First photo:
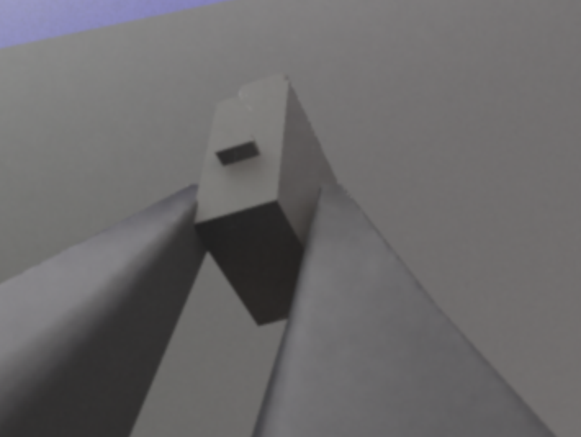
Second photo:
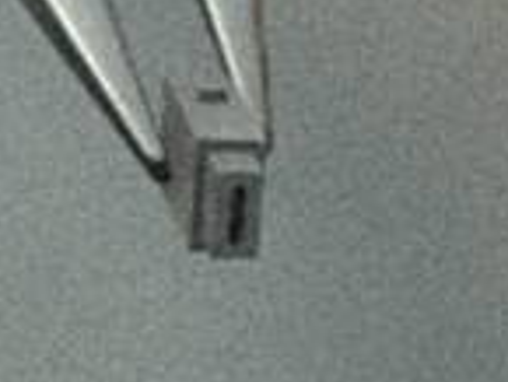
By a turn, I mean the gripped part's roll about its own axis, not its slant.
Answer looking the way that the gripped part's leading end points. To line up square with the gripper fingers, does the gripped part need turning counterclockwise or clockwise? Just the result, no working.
Clockwise
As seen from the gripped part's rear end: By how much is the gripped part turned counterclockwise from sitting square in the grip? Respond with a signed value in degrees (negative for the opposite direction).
+19.3
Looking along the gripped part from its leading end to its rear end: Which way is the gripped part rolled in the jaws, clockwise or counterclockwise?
Clockwise
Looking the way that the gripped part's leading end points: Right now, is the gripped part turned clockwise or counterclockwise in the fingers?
Counterclockwise
